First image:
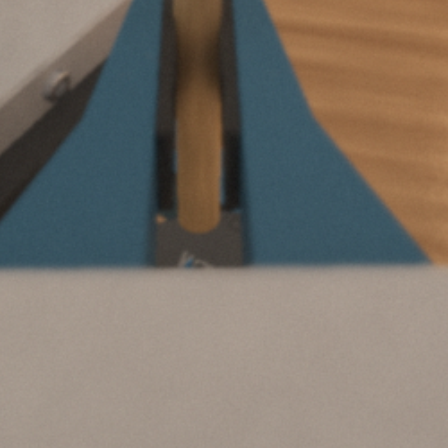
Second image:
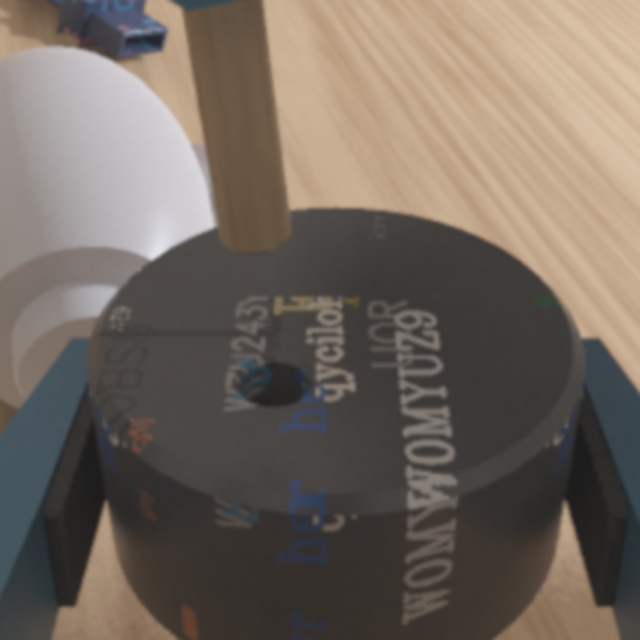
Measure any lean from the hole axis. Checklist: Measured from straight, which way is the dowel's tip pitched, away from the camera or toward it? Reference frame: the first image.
The tip is pitched 5° toward the camera.
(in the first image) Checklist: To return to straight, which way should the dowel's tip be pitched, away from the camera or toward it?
The tip should be pitched 5° away from the camera.
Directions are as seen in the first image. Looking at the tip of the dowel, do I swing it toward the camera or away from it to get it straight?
Away
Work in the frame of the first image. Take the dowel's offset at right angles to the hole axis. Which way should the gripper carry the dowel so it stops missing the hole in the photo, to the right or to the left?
It should carry it to the left.
